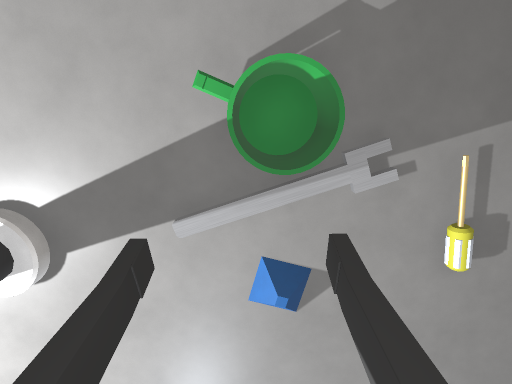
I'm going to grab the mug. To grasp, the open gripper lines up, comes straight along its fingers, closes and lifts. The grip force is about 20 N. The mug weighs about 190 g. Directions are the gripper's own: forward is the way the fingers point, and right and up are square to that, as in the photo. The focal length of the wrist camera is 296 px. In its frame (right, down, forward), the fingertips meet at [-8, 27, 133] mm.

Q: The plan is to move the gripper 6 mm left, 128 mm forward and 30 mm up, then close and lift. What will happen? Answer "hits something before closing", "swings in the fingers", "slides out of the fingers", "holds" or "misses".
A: holds

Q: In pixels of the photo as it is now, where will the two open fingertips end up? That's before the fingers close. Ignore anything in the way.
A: [186, 112] and [288, 109]

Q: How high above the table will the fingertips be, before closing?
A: 41 mm
